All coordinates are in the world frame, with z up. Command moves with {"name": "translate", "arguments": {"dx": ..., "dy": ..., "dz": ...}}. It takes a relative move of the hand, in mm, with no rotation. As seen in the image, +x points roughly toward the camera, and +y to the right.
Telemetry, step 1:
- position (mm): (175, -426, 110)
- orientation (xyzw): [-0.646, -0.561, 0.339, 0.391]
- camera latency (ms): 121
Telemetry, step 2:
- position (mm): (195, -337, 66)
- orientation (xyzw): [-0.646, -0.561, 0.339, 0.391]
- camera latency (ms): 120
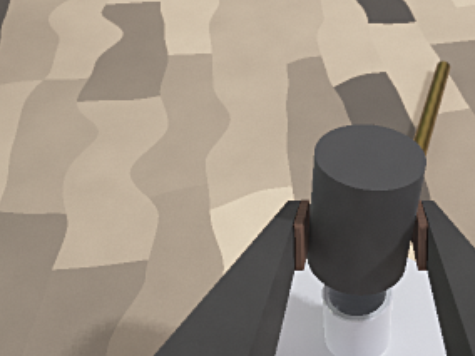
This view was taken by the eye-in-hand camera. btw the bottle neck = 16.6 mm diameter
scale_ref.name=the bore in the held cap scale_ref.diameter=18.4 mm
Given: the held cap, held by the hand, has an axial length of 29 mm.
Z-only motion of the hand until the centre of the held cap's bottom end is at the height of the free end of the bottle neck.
{"name": "translate", "arguments": {"dx": 0, "dy": 0, "dz": -10}}

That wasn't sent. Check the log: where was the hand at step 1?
(175, -426, 110)

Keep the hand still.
{"name": "translate", "arguments": {"dx": 0, "dy": 0, "dz": 0}}
